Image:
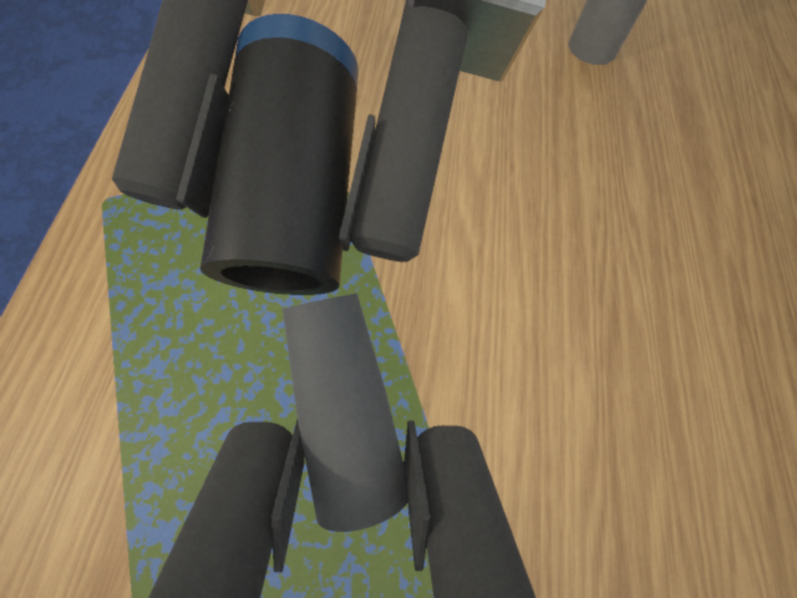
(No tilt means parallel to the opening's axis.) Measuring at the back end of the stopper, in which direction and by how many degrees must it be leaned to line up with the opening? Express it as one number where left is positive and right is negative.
+18.0°

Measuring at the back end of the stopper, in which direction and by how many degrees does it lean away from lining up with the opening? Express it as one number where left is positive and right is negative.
-18.0°

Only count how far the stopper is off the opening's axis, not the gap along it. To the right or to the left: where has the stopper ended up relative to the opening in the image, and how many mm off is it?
To the right, 9.0 mm

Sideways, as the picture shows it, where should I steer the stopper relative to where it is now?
Further left

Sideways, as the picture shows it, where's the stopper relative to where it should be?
Too far right

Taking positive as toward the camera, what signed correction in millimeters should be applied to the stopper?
+2.2 mm

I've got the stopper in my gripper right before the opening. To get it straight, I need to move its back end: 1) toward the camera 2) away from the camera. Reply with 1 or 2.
1
